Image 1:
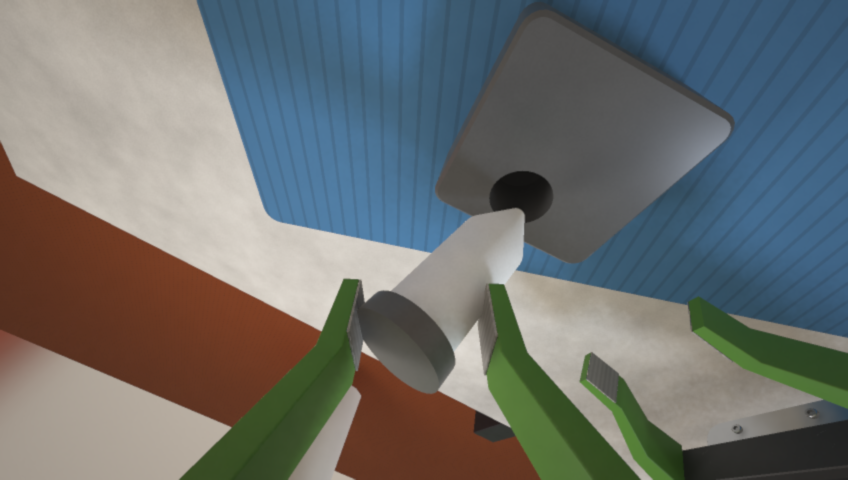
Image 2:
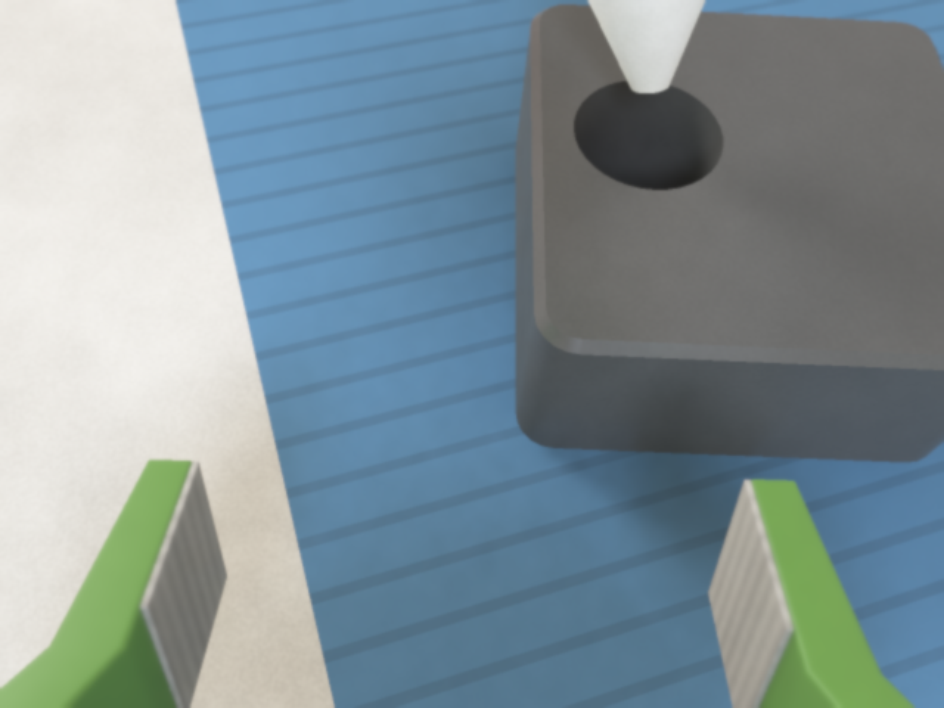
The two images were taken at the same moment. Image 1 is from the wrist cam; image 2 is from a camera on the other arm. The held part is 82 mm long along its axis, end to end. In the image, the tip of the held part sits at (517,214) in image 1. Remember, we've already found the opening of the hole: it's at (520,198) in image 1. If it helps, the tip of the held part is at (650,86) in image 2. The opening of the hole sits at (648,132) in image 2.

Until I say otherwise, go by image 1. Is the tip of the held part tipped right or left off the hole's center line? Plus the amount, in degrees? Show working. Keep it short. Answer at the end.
Tip at (517,214)
50 mm back along its center line: (454,284)
If it were straight, that would be at (517,303)
The difference has a component of 63.1 px left
At about 3.03 px/mm, that's 63.1 / 3.03 = 20.8 mm
Its back end leans asin(20.8 / 50) = 25° that way, so its tip points right
So: Right, 25°
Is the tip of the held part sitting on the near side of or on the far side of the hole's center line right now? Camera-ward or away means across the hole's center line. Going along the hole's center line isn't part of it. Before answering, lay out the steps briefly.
Image 1: tip at (517,214), hole at (520,198)
Image 2: tip at (650,86), hole at (648,132)
Let g be the gap along the axis, d the offset away from image 1's camera, and s the offset to the right in image 1
s ≈ -1.4 mm
In image 1 it looks 7.0 mm out along the axis: 0.53 g + 0.85 d + 0.01 s = 7.0
In image 2 it looks 7.8 mm out along the axis: 0.72 g - 0.53 d - 0.44 s = 7.8
Solving: g = 11.0 mm, d = 1.4 mm
So: Far side
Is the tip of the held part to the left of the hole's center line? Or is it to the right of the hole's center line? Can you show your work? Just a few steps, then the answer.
Tip at (517,214), hole at (520,198)
Gap along the axis ≈ 11.0 mm
Pushed straight in, it lands at (517,201)
Its miss has a component of 3.2 px left
Scale that way ≈ 2.25 px/mm
Offset = 3.2 / 2.25 = 1.4 mm
So: Left
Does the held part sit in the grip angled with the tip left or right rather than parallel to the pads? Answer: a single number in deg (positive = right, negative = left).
36
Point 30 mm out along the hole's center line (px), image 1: (520,239)
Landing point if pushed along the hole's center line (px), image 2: (637,130)
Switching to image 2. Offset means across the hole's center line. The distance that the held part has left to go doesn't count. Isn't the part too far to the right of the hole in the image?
No
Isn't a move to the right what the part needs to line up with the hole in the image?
Yes
